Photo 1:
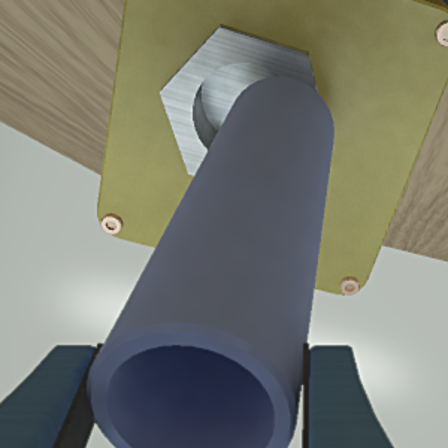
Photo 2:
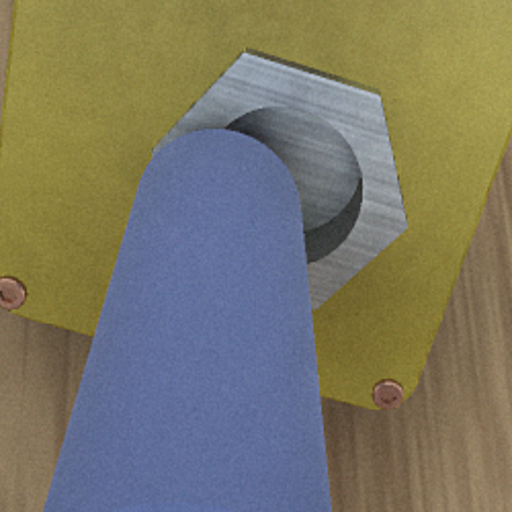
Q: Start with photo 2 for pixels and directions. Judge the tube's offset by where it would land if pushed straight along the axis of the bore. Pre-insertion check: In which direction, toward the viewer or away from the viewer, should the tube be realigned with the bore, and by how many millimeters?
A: Toward the viewer, 2.9 mm
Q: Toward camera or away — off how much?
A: 2.9 mm away from the camera.
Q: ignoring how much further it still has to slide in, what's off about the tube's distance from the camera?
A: it's too far
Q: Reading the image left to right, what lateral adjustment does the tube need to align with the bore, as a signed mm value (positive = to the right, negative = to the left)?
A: +9.9 mm
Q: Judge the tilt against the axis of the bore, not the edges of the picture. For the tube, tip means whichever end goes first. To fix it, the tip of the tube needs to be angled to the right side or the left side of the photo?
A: It needs to be angled to the right side.
